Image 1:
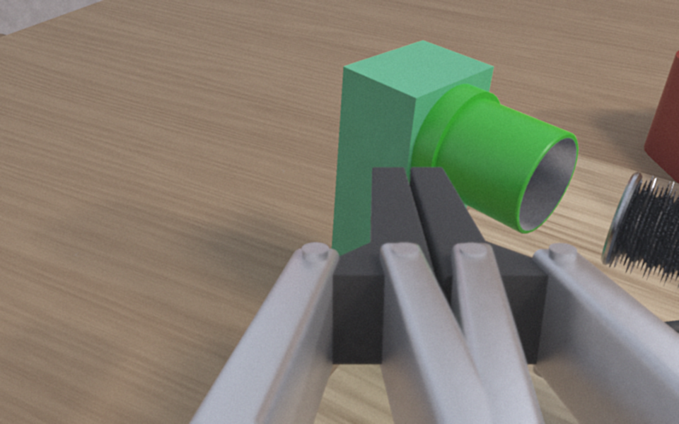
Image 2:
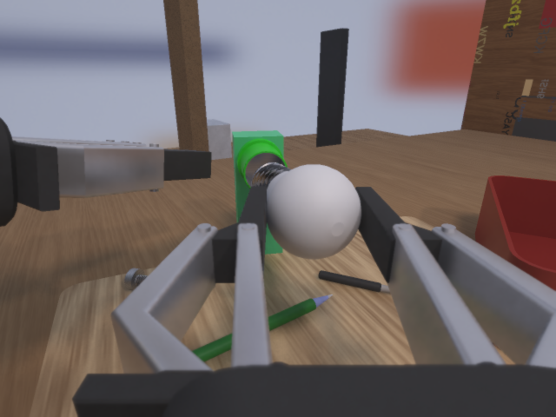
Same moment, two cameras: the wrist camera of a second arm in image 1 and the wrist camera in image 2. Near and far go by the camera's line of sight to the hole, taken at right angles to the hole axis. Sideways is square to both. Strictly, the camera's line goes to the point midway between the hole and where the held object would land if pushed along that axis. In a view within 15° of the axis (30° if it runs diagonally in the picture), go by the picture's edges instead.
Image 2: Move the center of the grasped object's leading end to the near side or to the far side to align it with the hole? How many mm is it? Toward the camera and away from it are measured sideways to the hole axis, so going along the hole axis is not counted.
0 mm
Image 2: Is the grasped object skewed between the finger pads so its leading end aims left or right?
left
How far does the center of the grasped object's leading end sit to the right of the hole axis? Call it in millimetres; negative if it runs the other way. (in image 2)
0
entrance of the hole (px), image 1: [548, 185]
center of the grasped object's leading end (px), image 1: [617, 217]
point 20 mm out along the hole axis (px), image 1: [617, 216]
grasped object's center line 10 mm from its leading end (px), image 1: [658, 230]
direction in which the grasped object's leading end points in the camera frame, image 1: [-0.84, -0.32, 0.43]
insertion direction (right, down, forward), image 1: [-0.71, -0.43, 0.56]
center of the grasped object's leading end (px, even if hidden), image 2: [270, 182]
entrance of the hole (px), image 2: [265, 173]
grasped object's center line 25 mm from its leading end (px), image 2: [287, 194]
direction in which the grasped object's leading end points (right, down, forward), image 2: [-0.38, -0.32, 0.87]
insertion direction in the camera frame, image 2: [-0.17, -0.36, 0.92]
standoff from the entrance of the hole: 20 mm
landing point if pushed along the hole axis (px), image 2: [265, 173]
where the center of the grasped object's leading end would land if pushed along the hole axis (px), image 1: [548, 185]
